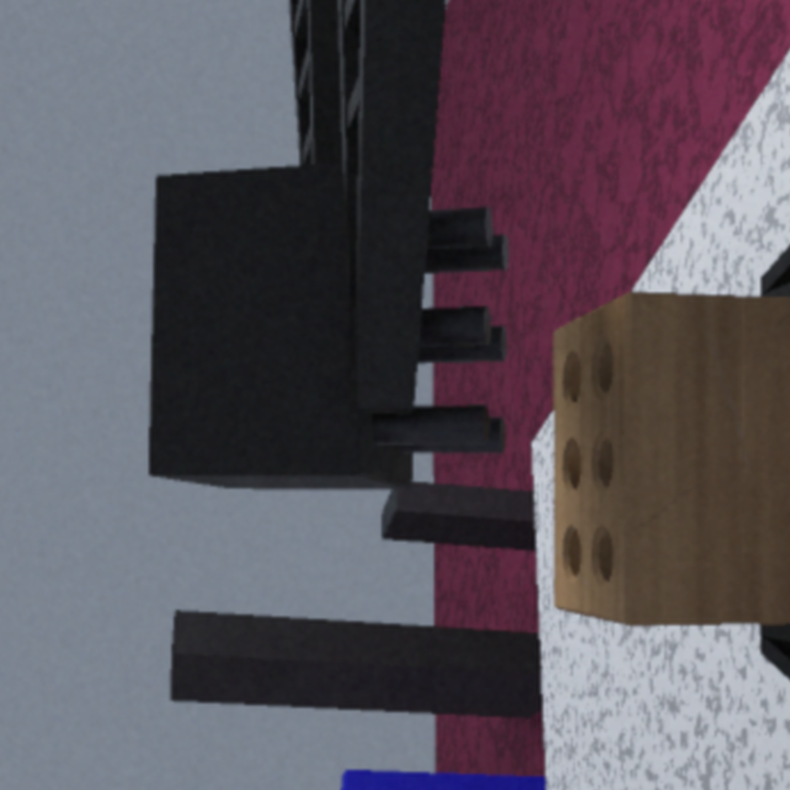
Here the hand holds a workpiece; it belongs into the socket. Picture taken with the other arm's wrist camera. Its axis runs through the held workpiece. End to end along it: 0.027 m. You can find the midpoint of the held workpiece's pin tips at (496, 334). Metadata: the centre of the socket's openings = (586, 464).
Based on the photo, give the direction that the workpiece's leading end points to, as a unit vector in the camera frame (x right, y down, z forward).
[0.97, 0.01, -0.25]
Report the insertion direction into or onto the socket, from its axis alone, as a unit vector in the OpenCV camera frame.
[0.98, 0.00, 0.19]
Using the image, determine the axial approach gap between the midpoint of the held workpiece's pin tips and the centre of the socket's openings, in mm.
9.3 mm
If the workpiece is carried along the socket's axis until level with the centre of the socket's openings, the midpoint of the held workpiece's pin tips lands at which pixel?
(601, 337)
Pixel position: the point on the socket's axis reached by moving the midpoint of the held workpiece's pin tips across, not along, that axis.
(484, 463)
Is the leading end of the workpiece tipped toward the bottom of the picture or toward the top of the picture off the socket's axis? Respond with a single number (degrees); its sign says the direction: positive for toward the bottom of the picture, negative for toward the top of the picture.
-2
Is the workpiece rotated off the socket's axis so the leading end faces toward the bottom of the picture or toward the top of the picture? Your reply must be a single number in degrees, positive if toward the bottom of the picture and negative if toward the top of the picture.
-2
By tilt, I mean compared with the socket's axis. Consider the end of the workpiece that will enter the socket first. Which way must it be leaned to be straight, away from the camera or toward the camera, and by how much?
Away from the camera, 25°
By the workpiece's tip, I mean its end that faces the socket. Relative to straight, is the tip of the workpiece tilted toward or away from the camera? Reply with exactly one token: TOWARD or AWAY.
TOWARD
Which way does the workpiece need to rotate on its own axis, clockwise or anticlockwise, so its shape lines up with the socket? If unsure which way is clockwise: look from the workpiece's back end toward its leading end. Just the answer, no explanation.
clockwise
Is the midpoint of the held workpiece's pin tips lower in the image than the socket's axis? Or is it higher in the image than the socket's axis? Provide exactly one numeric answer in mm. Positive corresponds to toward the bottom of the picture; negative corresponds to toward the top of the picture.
-11.0
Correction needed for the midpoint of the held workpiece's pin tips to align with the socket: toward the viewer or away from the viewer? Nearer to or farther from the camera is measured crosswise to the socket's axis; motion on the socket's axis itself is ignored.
away
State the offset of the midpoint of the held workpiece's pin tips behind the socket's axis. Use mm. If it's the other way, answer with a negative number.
-2.7
